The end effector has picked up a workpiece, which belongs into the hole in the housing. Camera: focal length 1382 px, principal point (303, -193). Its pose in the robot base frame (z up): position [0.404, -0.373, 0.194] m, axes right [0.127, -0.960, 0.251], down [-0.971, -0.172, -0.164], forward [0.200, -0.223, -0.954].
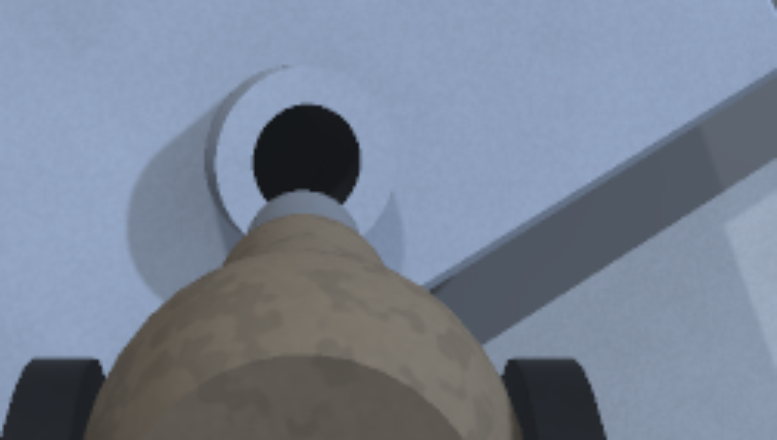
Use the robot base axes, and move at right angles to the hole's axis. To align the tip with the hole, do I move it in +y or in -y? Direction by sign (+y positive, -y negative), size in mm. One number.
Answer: -5.8

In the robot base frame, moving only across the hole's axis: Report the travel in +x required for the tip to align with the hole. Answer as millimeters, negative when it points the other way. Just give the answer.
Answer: 6.7

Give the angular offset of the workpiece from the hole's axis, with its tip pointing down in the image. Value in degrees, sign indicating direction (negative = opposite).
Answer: -7

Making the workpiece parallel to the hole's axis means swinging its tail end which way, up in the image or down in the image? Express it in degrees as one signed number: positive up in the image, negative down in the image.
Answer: 7

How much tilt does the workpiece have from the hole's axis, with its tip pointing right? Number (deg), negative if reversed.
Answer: 14

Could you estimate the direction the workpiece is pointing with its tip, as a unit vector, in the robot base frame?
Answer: [0.15, -0.23, -0.96]

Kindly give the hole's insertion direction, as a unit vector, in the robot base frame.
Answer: [0.00, 0.00, -1.00]

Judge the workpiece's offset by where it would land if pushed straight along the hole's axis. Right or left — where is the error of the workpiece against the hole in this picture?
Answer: Left

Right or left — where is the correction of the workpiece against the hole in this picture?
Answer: Right

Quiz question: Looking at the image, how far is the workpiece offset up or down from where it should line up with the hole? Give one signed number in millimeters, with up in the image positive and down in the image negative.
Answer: -5.8 mm

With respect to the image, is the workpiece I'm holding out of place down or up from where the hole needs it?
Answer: down

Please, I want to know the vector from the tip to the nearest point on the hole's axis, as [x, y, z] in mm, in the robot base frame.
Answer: [6.7, -5.8, 0.0]
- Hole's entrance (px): (307, 161)
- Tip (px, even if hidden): (303, 249)
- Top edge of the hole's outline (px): (307, 104)
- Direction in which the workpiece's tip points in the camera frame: [0.00, 0.05, 1.00]
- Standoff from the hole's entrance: 23.9 mm
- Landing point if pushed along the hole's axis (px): (247, 218)
